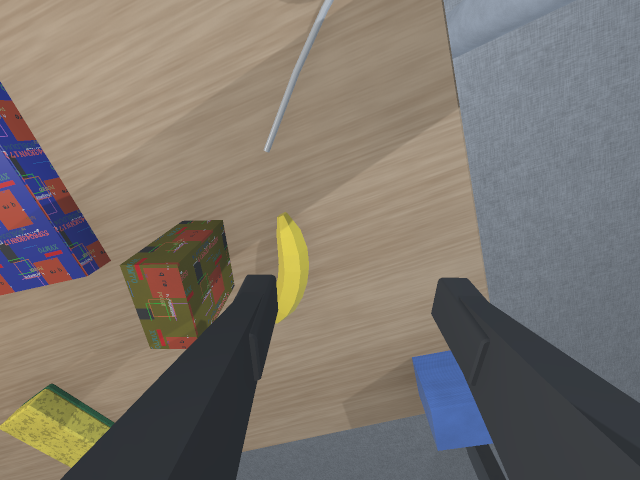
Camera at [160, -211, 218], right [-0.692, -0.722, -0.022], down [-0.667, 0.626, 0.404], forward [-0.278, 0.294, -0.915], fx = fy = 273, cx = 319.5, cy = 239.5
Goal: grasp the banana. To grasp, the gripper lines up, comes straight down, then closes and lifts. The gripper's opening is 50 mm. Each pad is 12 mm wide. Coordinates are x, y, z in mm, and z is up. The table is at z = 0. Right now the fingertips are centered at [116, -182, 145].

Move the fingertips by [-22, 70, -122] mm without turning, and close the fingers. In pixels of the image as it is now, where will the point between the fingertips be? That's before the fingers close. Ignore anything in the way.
[294, 272]

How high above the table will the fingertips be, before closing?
23 mm

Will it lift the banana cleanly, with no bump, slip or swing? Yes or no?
No

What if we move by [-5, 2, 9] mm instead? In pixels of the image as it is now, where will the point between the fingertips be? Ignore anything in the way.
[363, 328]

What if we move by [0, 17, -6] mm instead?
[318, 312]

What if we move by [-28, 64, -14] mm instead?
[286, 392]

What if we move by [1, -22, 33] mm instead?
[455, 328]

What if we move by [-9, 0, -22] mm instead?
[364, 276]

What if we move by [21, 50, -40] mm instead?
[240, 278]

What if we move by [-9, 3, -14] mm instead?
[360, 292]
